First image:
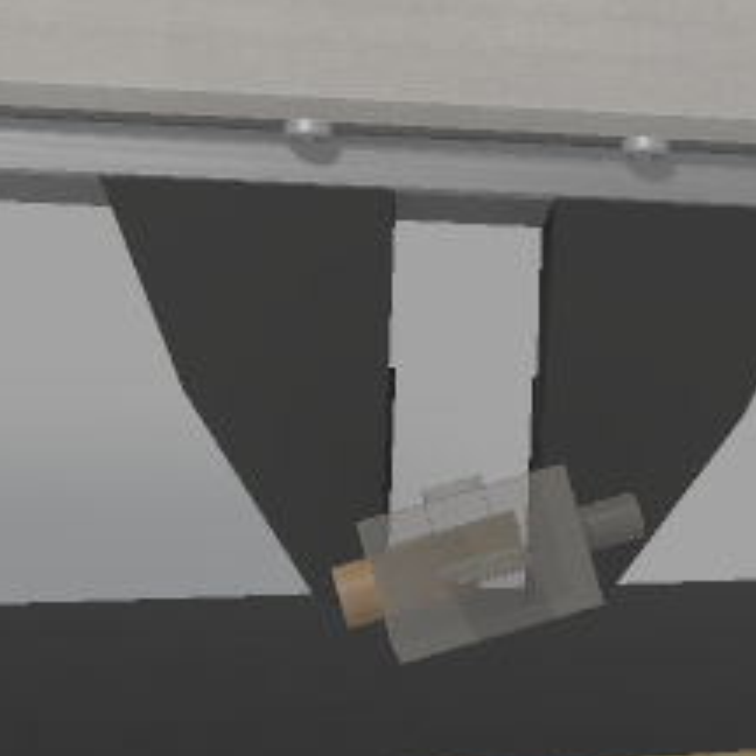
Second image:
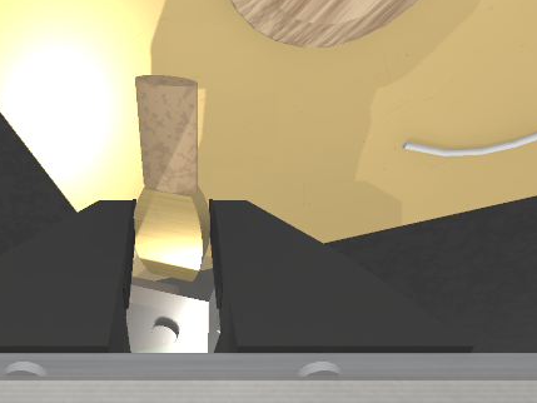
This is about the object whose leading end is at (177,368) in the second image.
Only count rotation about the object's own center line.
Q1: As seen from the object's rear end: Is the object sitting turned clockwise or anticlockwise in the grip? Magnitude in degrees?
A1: Clockwise, 18 degrees
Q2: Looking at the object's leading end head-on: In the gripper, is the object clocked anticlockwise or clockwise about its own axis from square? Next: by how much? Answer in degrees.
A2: Anticlockwise, 18 degrees
